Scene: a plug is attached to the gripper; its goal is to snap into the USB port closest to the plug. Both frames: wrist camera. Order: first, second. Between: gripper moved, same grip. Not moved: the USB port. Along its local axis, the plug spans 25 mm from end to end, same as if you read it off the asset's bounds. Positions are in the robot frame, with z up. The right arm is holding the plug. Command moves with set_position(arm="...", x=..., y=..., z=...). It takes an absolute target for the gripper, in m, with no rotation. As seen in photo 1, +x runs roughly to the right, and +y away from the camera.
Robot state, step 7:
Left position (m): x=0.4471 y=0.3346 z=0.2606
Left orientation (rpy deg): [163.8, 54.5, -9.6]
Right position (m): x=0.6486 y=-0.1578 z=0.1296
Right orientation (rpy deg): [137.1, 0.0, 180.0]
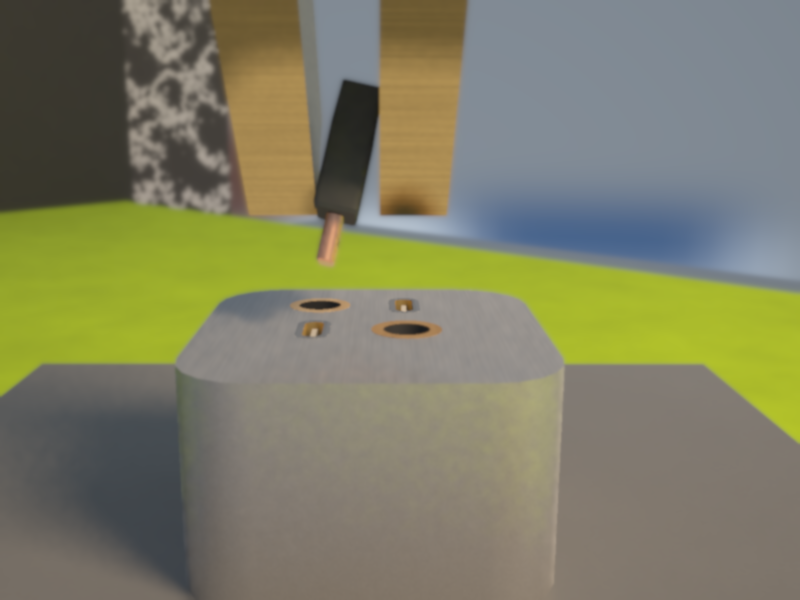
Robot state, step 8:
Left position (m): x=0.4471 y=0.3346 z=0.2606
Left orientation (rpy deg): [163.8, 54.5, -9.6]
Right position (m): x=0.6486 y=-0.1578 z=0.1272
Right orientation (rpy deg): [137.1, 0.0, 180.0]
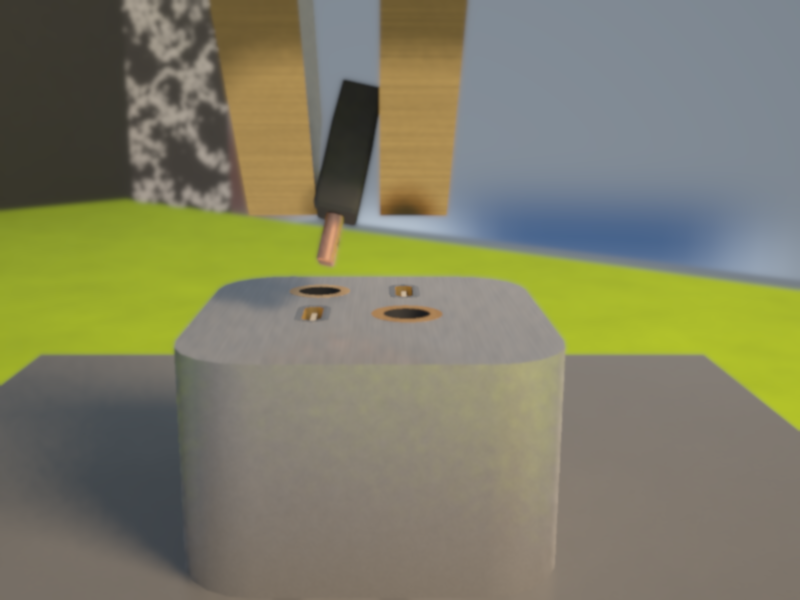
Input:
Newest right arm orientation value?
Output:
[137.1, 0.0, 180.0]
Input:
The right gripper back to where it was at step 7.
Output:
set_position(arm="right", x=0.6486, y=-0.1578, z=0.1296)
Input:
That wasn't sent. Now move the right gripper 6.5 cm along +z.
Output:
set_position(arm="right", x=0.6486, y=-0.1578, z=0.1922)
